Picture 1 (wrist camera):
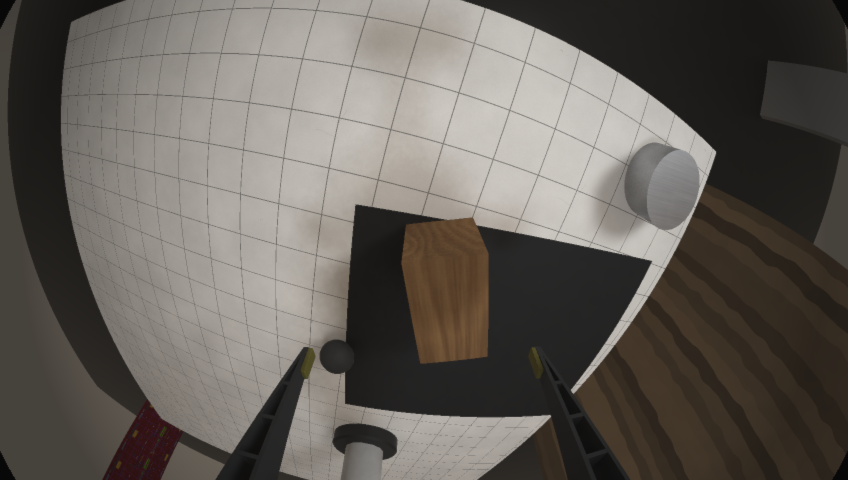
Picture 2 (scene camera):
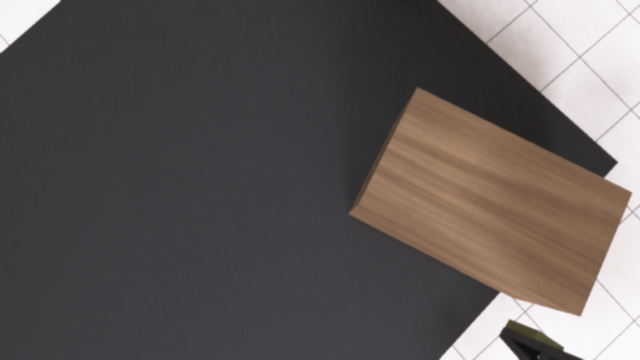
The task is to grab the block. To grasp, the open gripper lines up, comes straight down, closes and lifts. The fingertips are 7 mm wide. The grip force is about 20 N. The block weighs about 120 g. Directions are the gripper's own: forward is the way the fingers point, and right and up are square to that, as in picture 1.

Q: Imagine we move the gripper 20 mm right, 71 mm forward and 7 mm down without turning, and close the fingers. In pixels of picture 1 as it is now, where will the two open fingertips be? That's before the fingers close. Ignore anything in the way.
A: (373, 285) and (525, 284)

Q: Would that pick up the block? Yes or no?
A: Yes
